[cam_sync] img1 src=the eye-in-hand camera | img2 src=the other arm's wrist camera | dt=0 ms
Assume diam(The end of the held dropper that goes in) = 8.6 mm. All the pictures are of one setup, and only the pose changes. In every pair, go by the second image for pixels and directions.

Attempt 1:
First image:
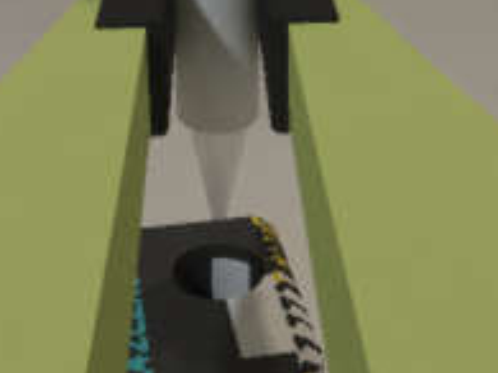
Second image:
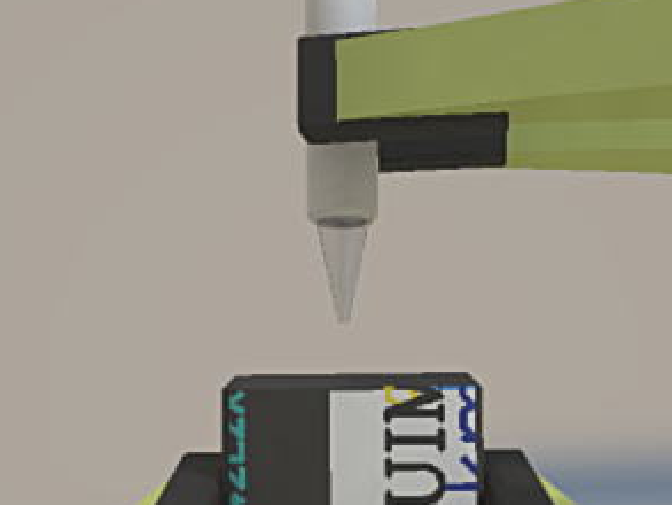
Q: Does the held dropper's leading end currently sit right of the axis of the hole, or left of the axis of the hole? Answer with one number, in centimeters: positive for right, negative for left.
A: +0.2
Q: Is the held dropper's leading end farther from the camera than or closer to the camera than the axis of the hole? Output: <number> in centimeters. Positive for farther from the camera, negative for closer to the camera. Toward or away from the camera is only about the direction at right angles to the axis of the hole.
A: 0.0
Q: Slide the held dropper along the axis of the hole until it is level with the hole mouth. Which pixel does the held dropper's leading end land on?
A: (344, 378)
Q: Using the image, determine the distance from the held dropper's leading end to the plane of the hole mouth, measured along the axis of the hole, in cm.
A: 0.9 cm

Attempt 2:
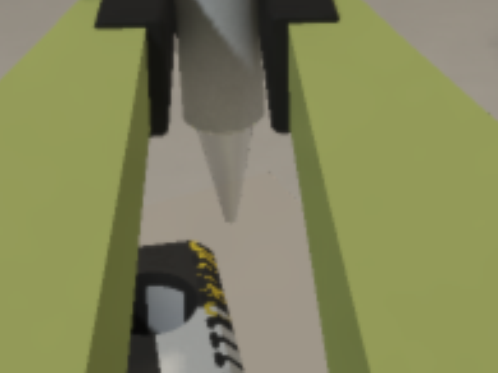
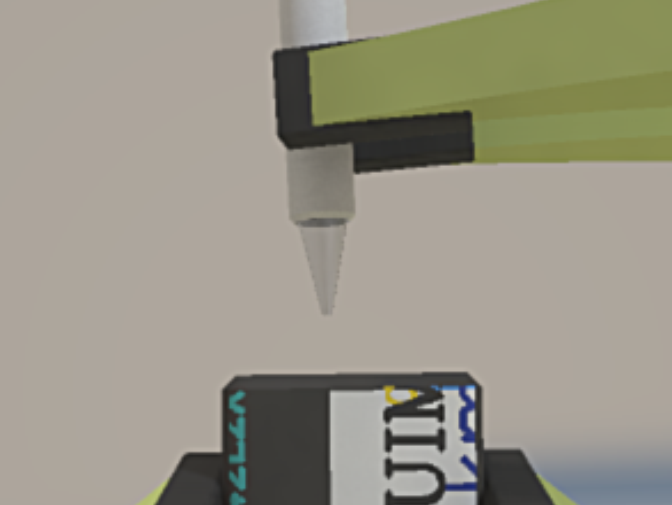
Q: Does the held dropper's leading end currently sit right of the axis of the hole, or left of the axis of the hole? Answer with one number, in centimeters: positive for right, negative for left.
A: -0.1
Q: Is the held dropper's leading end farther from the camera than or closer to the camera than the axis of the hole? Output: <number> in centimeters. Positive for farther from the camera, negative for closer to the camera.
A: +1.2
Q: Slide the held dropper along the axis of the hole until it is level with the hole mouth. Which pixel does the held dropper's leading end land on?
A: (327, 381)
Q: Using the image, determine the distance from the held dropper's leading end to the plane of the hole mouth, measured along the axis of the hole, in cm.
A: 1.1 cm

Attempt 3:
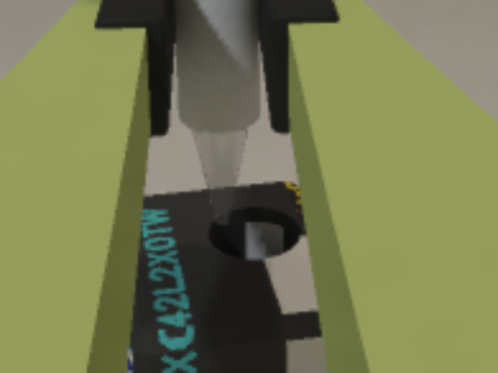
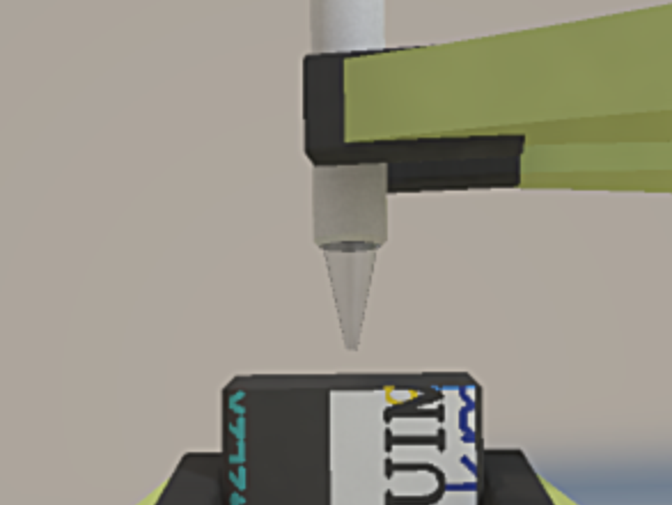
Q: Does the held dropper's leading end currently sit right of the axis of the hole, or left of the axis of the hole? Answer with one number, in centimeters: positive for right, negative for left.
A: +0.3
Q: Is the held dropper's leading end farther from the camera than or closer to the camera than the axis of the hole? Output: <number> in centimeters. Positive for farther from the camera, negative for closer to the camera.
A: -0.5
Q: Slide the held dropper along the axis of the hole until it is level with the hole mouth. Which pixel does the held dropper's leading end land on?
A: (352, 377)
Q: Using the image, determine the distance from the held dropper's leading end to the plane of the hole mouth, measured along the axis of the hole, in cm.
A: 0.4 cm
